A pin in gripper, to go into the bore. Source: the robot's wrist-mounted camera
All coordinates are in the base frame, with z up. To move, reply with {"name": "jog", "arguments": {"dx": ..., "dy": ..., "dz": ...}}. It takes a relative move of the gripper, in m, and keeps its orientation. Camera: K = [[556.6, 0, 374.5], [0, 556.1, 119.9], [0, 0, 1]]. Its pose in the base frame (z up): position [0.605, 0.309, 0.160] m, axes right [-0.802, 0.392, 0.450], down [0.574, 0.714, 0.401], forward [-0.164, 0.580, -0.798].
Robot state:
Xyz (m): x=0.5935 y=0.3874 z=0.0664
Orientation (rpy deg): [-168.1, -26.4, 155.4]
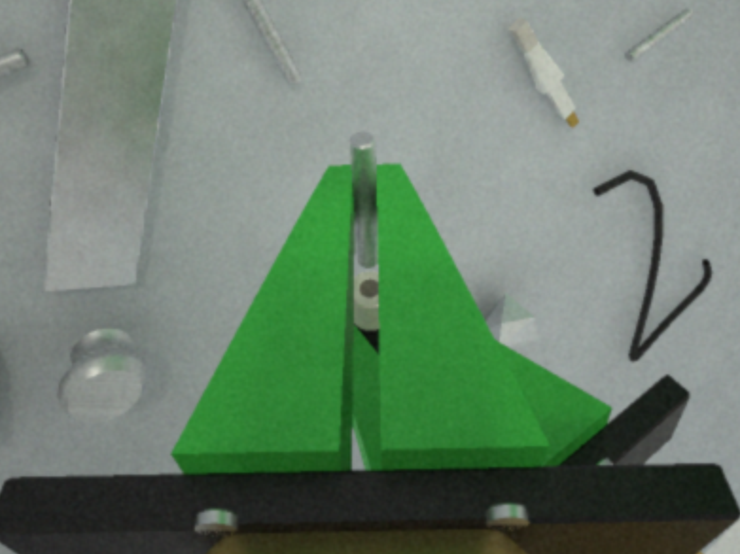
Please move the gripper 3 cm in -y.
{"name": "jog", "arguments": {"dx": 0.0000, "dy": -0.0300, "dz": 0.0000}}
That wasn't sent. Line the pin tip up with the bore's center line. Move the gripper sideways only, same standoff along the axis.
{"name": "jog", "arguments": {"dx": 0.0000, "dy": 0.0000, "dz": 0.0000}}
